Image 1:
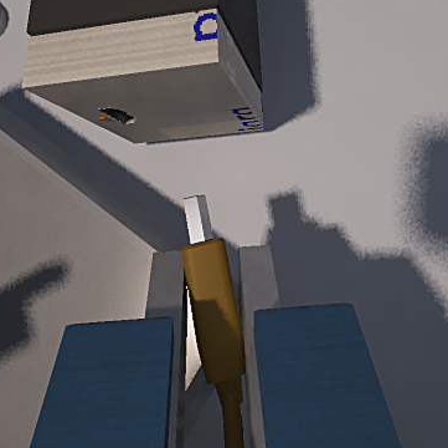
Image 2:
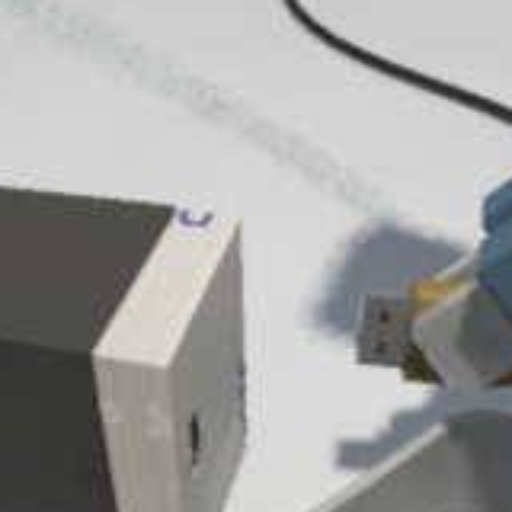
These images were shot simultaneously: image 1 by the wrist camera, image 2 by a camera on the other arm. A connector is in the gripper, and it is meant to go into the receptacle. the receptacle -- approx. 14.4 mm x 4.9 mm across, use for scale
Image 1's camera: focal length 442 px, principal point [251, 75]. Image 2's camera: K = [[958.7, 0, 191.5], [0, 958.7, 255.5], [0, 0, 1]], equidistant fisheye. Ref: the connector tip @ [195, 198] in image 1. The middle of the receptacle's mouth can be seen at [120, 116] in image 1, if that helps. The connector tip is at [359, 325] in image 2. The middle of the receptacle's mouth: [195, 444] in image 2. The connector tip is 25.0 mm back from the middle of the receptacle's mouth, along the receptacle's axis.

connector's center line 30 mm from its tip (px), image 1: [223, 354]
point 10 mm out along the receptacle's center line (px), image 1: [119, 152]
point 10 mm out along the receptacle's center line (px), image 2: [249, 453]
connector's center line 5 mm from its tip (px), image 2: [386, 327]
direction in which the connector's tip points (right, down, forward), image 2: [-0.99, -0.09, 0.11]
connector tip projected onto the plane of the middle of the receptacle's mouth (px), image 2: [229, 307]
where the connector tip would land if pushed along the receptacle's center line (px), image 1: [194, 90]
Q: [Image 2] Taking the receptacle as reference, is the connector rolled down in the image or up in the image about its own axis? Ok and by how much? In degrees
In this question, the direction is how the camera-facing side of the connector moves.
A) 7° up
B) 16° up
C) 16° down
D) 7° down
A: B
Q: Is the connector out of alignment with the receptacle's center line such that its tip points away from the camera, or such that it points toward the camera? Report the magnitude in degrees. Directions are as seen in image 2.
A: toward, 9°
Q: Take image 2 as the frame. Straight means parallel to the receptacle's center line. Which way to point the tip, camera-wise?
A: Away from the camera.
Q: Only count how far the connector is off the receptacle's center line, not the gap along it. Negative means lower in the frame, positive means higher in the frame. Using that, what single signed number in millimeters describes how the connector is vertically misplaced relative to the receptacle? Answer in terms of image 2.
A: +26.1 mm
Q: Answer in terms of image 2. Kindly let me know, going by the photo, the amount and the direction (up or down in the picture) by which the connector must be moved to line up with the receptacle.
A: Down, 26.1 mm
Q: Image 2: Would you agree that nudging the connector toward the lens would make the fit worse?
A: No
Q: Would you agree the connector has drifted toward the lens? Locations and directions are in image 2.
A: No
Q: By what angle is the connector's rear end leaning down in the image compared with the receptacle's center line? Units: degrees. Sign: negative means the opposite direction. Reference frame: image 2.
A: -3
